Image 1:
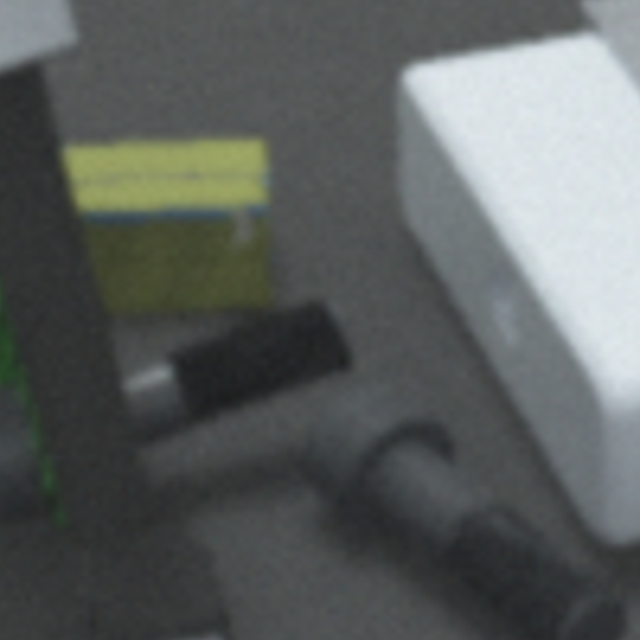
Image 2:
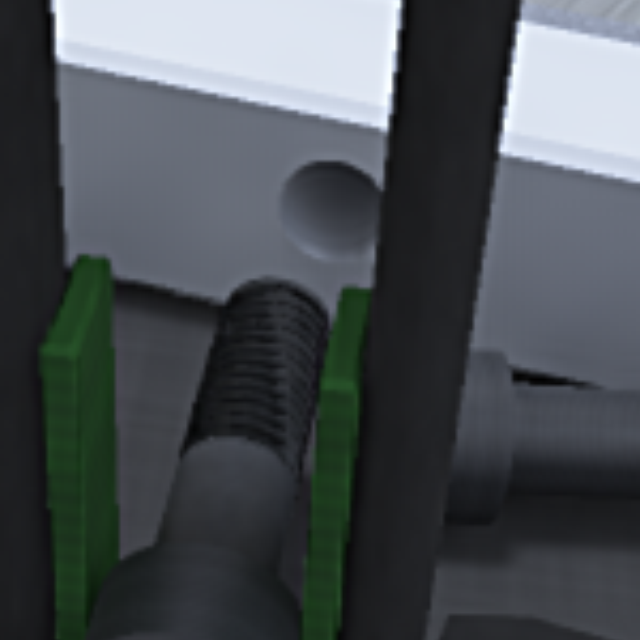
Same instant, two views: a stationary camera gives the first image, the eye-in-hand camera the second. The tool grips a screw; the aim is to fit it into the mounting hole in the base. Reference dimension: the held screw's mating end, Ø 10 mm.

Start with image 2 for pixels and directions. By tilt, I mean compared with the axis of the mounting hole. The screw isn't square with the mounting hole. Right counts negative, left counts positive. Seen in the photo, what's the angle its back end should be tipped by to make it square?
7°

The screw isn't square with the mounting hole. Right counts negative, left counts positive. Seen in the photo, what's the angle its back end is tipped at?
-7°

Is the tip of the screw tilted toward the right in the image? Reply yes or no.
no

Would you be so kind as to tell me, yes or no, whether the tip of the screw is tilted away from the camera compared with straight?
No

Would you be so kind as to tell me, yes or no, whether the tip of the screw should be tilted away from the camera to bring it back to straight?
Yes
